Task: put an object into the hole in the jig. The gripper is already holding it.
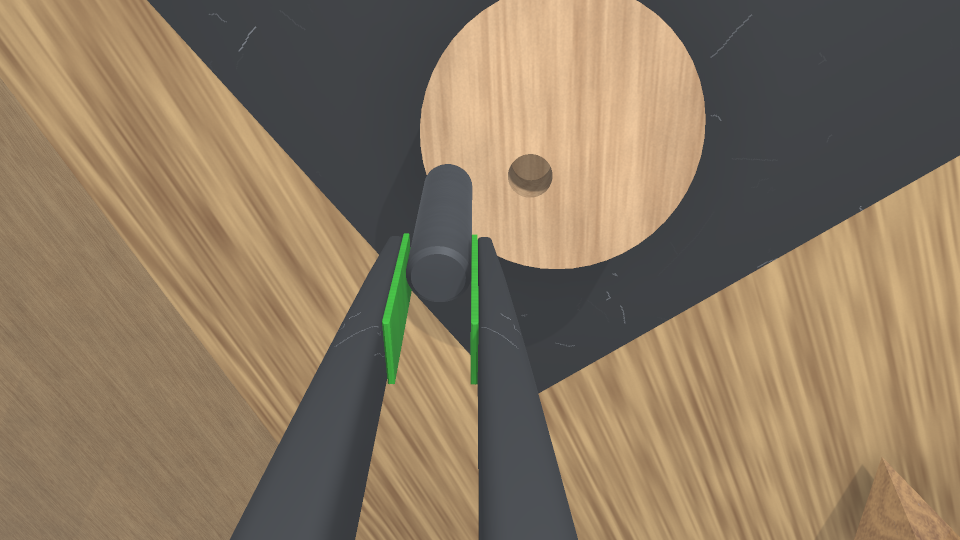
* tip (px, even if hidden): (448, 185)
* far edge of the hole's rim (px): (523, 196)
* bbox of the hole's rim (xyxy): [508, 154, 552, 197]
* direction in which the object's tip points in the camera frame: [-0.01, -0.51, 0.86]
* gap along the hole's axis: 21 mm
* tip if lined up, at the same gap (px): (528, 193)
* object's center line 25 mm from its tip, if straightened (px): (433, 211)
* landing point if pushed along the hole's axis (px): (457, 169)
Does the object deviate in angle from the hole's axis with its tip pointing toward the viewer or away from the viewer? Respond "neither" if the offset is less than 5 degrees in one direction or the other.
neither
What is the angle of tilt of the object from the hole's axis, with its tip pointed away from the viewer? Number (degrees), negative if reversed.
-4
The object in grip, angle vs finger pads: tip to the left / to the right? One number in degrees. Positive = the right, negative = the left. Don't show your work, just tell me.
0
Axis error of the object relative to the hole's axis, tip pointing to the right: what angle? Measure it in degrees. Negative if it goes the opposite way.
-8
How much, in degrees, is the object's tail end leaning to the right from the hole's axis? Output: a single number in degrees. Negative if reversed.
8
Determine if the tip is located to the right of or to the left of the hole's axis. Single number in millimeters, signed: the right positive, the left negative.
-25
